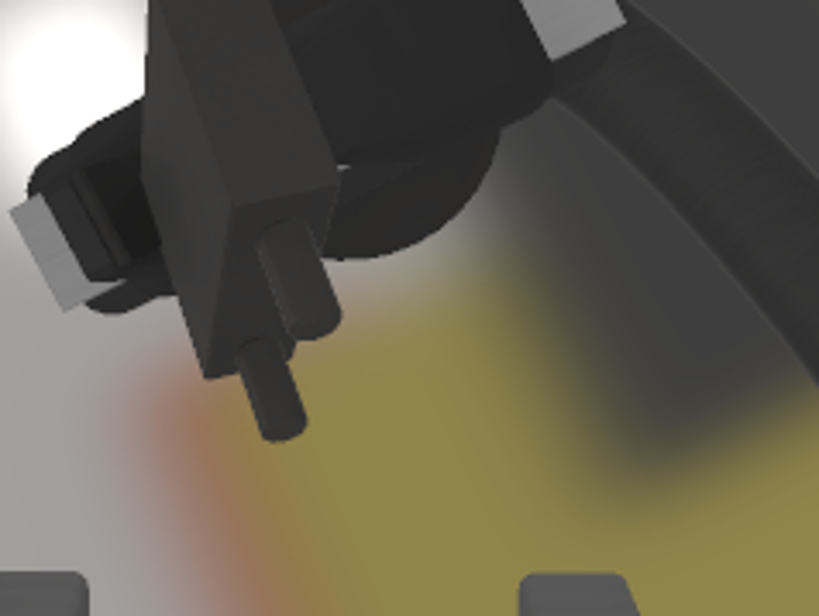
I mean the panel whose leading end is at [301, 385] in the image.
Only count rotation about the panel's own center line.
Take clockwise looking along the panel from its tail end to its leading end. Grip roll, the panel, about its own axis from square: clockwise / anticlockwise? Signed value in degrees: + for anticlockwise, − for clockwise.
30.1

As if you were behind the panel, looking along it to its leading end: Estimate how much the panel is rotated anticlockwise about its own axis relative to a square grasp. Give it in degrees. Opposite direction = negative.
30.1
